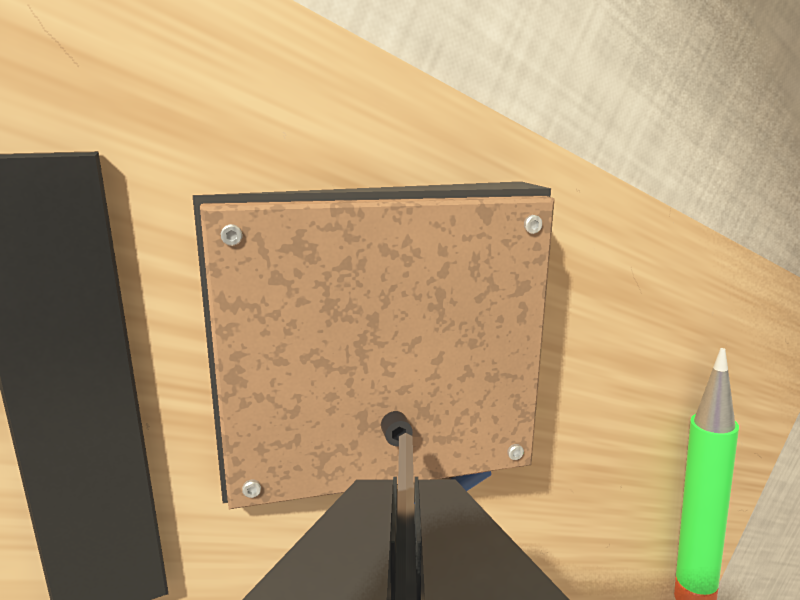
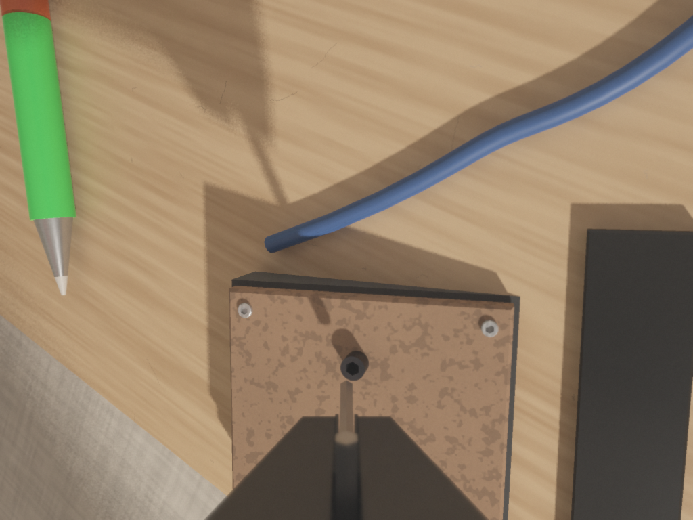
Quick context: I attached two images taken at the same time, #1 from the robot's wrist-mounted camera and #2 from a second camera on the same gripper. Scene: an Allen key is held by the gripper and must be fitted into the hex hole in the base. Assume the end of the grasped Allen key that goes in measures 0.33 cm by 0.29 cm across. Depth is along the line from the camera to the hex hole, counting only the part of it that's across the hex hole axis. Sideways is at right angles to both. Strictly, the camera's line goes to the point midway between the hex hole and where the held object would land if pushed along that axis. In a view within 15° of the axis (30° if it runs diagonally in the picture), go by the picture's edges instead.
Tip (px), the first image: [405, 439]
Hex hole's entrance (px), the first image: [399, 433]
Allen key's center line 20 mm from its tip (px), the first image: [405, 488]
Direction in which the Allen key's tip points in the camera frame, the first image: [0.00, -0.22, 0.98]
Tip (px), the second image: [346, 386]
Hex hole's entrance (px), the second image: [352, 368]
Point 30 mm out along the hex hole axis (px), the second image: [315, 418]
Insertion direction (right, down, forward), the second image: [0.25, -0.12, 0.96]
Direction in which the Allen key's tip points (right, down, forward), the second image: [0.00, -0.22, 0.98]
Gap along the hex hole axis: 6.4 mm
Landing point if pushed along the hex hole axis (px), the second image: [352, 377]
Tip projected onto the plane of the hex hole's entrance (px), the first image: [398, 425]

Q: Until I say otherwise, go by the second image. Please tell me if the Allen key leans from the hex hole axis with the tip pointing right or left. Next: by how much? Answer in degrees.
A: 15° left

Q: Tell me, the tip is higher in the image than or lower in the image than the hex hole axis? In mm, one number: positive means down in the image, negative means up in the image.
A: 2.2

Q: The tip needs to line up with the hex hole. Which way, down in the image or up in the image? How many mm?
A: 2.2 mm up

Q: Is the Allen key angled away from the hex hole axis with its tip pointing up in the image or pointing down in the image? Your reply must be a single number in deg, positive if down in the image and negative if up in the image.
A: -5

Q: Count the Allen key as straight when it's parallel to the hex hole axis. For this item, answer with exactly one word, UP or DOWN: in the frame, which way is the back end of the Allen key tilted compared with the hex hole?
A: DOWN

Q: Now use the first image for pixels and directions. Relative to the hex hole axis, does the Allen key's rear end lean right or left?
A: Left

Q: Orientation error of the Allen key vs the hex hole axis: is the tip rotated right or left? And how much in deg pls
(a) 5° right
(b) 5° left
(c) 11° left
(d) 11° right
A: d
